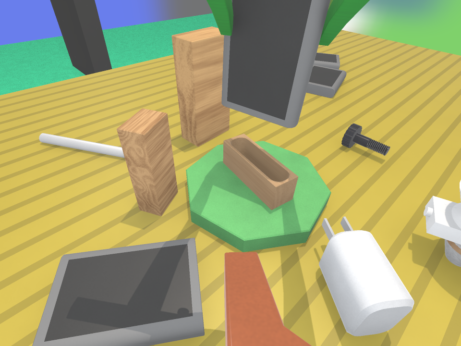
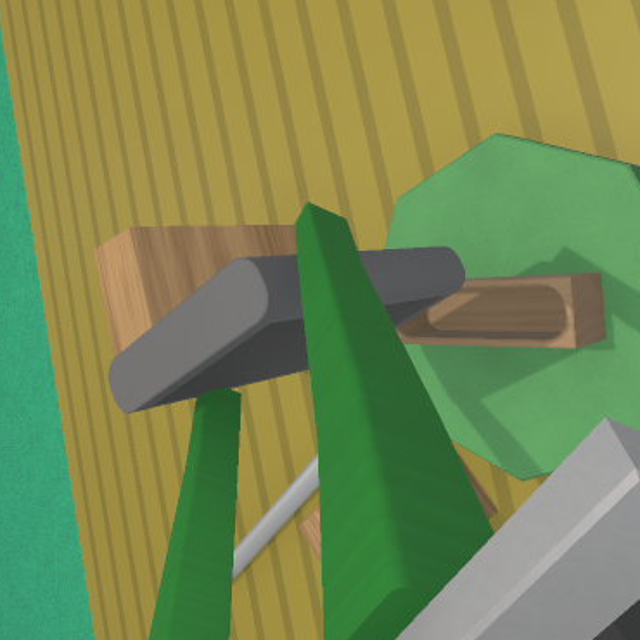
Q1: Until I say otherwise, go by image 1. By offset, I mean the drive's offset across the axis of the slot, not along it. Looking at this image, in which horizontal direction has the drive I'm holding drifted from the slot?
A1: To the left.
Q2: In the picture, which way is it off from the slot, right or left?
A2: left
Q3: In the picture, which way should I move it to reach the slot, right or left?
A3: right
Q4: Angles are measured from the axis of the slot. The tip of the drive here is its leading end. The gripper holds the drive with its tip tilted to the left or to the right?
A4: The tip is tilted to the left.
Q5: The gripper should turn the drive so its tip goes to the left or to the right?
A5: So the tip goes to the right.
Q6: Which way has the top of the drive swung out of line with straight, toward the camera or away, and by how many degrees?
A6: Toward the camera, 2°
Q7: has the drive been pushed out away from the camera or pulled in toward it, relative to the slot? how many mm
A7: pushed out away from the camera, 10.8 mm
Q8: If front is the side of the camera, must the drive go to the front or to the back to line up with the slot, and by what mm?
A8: To the front, 10.8 mm.
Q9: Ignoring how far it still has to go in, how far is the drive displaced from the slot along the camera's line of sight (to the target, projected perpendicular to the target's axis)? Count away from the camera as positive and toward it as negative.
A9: +10.8 mm
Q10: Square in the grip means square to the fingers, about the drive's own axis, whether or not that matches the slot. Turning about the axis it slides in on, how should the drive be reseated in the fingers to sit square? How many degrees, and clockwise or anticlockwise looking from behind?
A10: 22 degrees anticlockwise
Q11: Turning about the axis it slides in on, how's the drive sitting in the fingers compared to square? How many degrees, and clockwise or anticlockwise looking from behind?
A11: 22 degrees clockwise
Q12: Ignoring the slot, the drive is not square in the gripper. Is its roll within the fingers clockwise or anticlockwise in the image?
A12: Clockwise
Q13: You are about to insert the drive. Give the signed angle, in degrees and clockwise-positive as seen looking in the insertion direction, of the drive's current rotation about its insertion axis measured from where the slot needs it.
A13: -26°
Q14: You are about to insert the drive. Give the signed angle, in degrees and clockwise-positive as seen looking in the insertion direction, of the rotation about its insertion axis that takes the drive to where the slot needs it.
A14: +26°
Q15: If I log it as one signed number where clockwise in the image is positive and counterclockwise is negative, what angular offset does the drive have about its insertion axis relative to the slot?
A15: -26°
